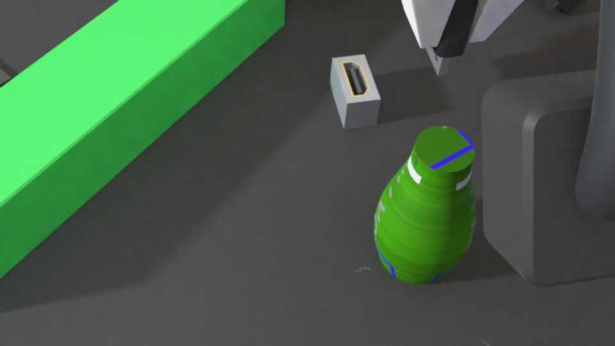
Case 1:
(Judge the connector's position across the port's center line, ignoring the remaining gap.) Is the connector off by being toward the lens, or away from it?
Away from the lens, 14 mm.

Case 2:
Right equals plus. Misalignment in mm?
25 mm
